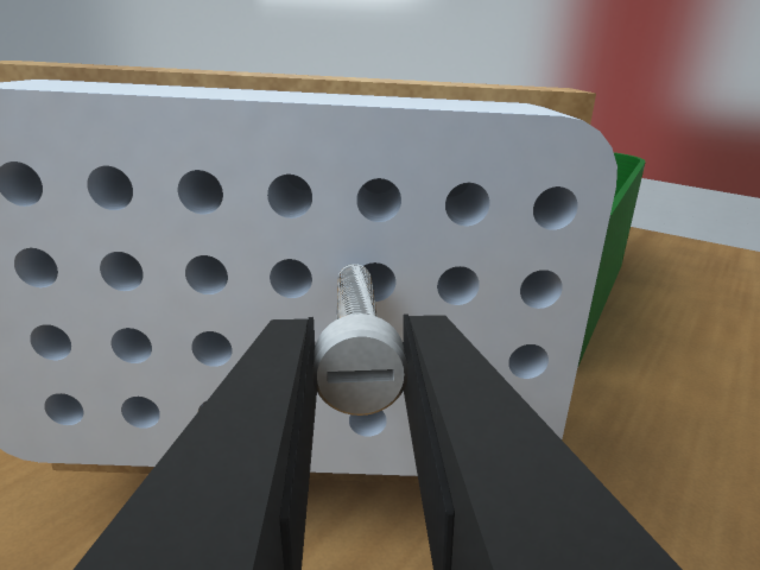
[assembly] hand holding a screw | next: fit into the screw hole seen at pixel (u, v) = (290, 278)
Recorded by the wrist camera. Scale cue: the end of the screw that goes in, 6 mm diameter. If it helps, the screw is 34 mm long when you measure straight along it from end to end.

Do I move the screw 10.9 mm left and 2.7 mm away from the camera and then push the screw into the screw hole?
Not yet. Swing the screw's tail end 2° left and 4° away from the camera, pivoting on its leading end. Then make that move, and push it straight in.

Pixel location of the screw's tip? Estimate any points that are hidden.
(354, 279)

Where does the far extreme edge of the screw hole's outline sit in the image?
(287, 297)

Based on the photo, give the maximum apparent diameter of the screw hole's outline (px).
43 px

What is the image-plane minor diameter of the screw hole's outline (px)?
39 px

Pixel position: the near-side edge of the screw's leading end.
(358, 263)

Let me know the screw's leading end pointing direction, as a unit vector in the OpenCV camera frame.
[-0.06, -0.33, 0.94]

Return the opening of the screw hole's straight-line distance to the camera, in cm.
9.9 cm

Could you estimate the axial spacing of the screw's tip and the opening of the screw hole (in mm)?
0.4 mm

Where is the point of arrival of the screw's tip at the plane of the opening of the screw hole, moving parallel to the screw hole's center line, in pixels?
(354, 278)

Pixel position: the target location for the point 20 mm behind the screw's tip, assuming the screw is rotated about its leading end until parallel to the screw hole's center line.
(350, 333)
